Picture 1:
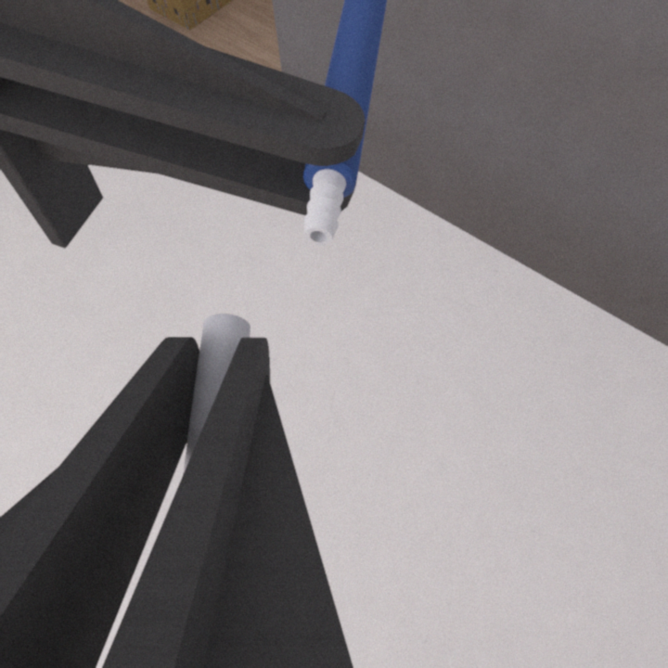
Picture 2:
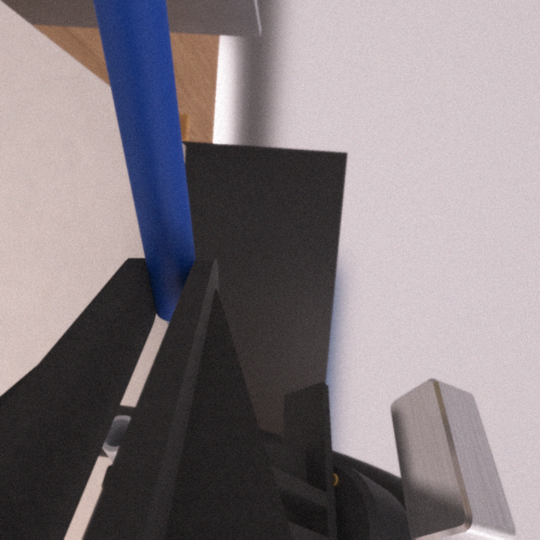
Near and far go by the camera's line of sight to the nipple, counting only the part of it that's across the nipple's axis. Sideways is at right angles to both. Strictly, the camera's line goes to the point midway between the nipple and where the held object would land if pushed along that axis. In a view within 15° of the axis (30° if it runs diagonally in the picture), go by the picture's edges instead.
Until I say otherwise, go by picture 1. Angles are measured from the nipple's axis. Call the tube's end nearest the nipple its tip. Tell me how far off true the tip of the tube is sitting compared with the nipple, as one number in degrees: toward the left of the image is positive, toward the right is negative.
8°
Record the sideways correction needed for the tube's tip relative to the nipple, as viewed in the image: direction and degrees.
Right, 8°
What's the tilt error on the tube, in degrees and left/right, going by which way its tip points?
8° left
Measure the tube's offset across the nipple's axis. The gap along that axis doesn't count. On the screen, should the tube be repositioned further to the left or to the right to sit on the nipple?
It should be repositioned further to the right.
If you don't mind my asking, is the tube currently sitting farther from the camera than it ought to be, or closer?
farther
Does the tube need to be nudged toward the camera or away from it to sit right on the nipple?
Toward it
